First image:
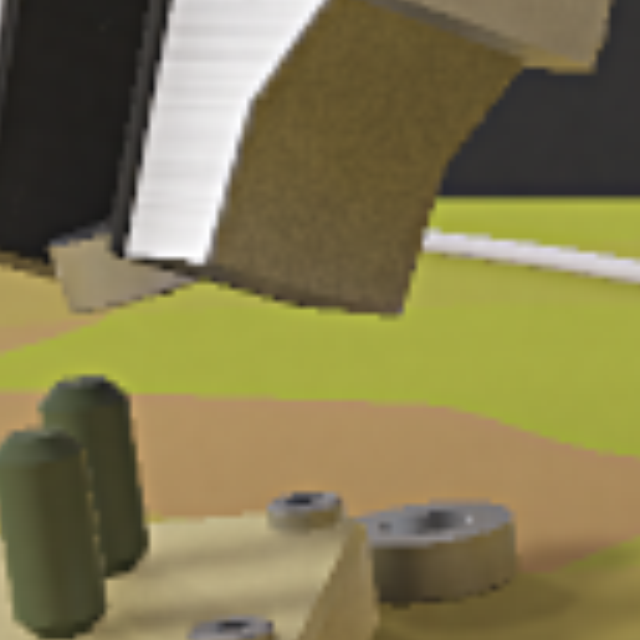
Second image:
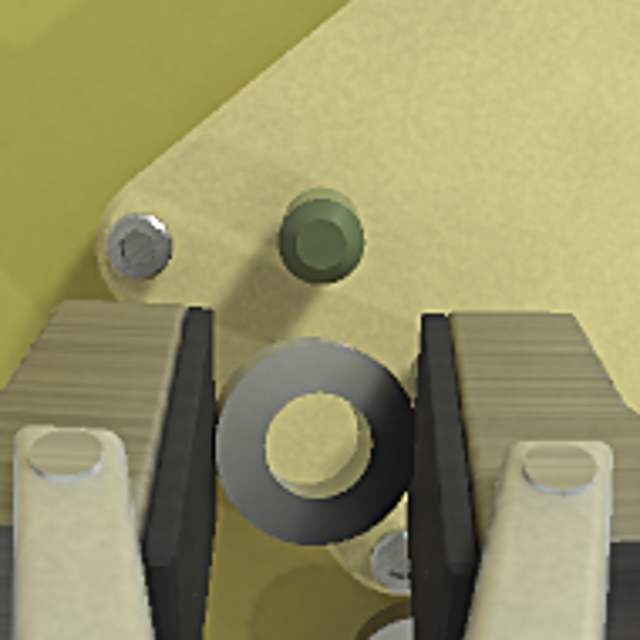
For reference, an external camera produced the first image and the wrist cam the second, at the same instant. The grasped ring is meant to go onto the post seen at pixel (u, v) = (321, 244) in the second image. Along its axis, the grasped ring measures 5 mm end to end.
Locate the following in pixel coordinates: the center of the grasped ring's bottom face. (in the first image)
[165, 283]
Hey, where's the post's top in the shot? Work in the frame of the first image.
[33, 433]
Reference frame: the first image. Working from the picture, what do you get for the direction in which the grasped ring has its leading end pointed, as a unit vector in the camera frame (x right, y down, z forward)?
[0.28, 0.90, 0.34]
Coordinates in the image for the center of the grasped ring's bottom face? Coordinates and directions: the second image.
[307, 434]
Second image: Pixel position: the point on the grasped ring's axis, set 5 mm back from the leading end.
[317, 445]
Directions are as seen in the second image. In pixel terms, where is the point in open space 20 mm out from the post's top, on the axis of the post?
[320, 278]
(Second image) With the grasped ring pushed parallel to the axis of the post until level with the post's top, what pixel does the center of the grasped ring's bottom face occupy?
[308, 407]
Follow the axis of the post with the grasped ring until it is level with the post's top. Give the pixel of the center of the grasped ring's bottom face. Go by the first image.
[180, 394]
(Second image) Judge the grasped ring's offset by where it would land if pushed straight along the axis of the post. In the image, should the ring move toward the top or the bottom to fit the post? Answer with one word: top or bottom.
top
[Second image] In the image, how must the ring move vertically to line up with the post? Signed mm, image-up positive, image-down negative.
+14.2 mm
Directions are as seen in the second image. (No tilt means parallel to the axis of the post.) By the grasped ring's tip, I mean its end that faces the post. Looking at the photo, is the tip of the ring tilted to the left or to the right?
To the left.
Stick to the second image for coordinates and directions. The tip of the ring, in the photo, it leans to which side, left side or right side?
left
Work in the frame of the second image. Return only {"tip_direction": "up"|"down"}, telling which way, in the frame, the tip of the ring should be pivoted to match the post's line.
{"tip_direction": "up"}
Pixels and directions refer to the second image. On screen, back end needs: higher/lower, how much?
Lower, 5.2°
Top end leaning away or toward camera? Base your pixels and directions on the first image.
away
